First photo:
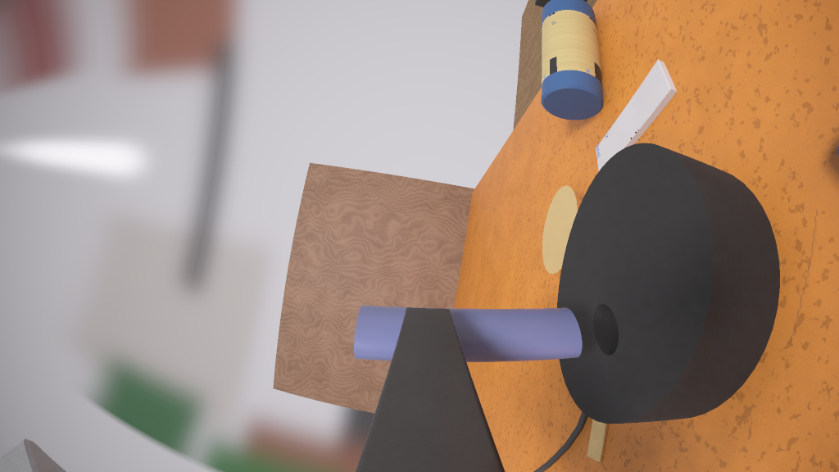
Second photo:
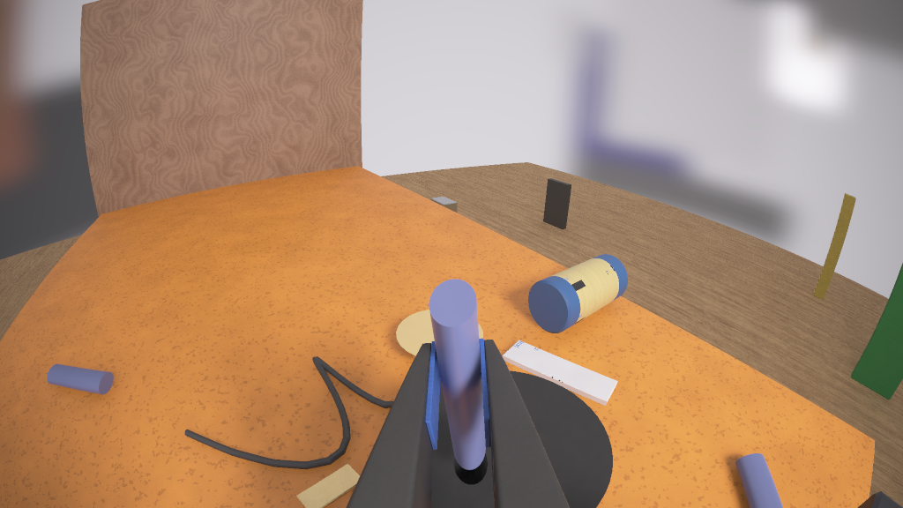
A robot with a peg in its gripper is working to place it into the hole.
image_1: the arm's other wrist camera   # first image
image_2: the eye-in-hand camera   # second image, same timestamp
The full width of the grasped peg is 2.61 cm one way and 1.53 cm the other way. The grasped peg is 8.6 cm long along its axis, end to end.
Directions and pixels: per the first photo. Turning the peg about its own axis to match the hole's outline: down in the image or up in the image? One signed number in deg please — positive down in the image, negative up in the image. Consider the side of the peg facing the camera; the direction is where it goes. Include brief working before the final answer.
Across its tip, its midline runs from (565, 344) to (575, 318)
Matched to the hole, that would run from (565, 344) to (575, 318)
So it's rolled about 0°
Answer: 0
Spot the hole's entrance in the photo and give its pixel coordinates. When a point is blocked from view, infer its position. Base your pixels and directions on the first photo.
(605, 328)
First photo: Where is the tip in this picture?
(570, 331)
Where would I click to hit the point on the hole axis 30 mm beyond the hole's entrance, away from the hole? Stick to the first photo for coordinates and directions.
(544, 322)
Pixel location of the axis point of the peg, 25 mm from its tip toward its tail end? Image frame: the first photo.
(514, 334)
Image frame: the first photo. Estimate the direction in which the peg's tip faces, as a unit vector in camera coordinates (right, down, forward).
[1.00, 0.03, 0.02]
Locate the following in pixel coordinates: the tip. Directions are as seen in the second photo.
(469, 446)
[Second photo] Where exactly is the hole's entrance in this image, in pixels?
(470, 462)
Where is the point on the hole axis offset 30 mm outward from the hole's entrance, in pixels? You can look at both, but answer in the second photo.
(474, 426)
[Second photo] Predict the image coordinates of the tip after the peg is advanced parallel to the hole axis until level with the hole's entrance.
(467, 466)
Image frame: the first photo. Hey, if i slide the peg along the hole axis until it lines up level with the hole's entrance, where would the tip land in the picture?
(605, 335)
